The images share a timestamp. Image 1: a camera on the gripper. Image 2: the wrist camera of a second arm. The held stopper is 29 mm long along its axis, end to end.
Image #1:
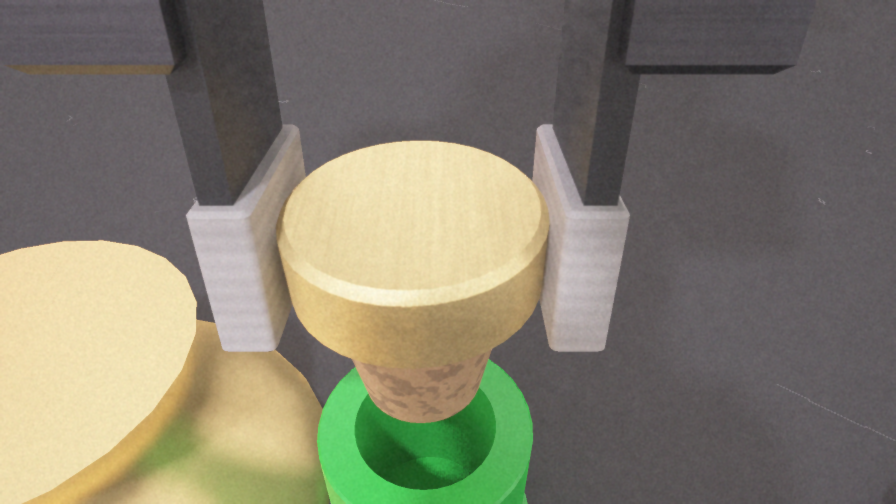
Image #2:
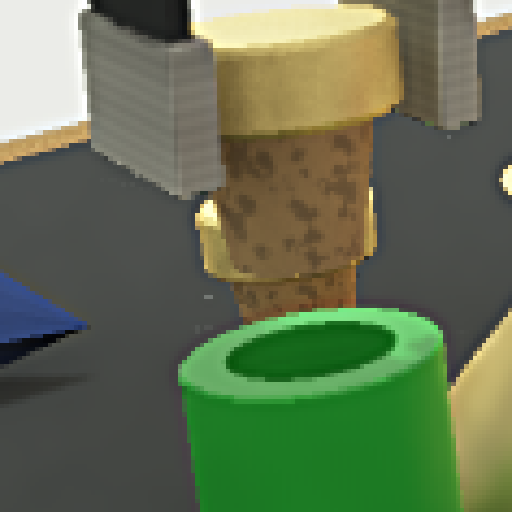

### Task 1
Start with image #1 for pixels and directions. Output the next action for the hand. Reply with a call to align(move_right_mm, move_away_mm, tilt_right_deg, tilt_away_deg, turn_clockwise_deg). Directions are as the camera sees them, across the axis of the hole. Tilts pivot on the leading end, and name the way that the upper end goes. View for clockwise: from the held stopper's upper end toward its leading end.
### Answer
align(0.0, 0.0, 1, -1, 0)
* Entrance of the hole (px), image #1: [425, 422]
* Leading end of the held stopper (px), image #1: [423, 373]
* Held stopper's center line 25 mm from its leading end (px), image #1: [414, 230]
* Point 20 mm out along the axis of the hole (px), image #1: [421, 334]
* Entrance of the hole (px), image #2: [311, 350]
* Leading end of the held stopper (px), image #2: [298, 257]
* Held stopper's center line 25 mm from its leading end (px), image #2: [275, 55]
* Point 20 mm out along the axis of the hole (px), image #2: [290, 192]
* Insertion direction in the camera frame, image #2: [0.11, 0.97, 0.19]
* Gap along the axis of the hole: 11.8 mm
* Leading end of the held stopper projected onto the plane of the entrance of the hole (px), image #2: [311, 350]
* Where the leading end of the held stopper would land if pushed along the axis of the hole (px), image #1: [425, 422]
